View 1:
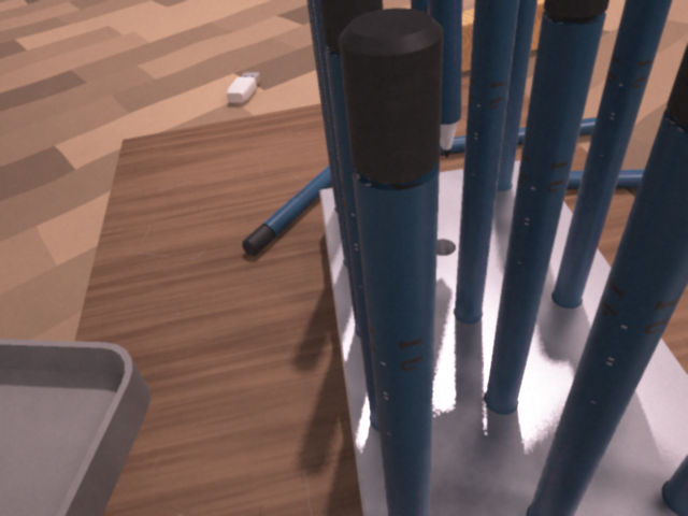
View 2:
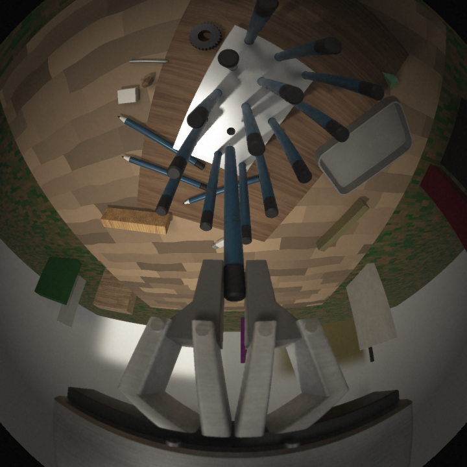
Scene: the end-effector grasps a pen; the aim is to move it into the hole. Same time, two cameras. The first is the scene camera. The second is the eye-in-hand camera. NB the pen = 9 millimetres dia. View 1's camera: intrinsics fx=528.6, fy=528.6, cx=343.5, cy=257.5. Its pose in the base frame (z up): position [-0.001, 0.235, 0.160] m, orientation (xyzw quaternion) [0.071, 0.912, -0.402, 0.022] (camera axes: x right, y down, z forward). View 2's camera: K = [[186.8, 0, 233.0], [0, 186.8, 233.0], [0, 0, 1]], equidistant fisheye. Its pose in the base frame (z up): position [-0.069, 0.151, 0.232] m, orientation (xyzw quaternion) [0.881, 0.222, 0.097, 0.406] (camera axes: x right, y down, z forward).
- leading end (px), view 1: (446, 157)
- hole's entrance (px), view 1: (443, 247)
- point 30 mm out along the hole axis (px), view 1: (445, 181)
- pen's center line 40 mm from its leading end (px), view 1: (445, 33)
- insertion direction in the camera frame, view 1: [0.10, 0.73, 0.68]
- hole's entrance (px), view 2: (230, 131)
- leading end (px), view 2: (229, 144)
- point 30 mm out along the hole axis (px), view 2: (230, 140)
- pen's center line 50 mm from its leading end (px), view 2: (230, 170)
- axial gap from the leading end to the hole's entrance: 39.5 mm
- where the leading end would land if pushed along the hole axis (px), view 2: (230, 131)
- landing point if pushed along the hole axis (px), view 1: (443, 246)

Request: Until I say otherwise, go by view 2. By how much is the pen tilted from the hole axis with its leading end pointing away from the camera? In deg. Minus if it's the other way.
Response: -1

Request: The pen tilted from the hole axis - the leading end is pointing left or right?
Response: left
